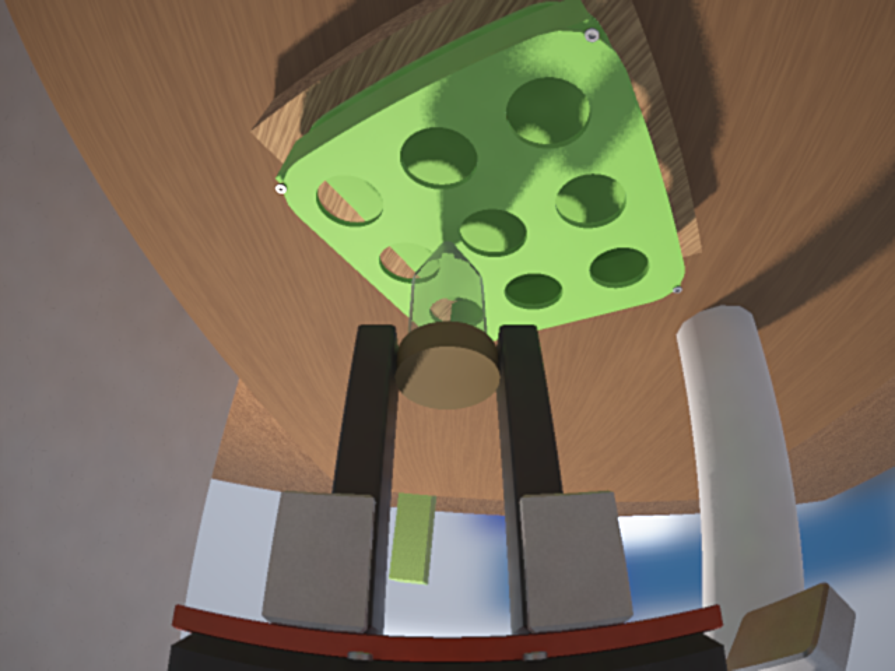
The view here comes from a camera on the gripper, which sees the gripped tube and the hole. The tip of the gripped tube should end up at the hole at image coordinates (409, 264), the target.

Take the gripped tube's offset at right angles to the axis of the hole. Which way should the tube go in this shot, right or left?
It should go left.
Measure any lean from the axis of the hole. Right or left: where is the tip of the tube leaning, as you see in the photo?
left
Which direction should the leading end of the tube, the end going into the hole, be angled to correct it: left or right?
right
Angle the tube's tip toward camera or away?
toward
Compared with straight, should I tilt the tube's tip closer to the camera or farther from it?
Closer to the camera.
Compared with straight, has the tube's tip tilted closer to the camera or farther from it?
Farther from the camera.
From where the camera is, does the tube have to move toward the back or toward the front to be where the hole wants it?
back
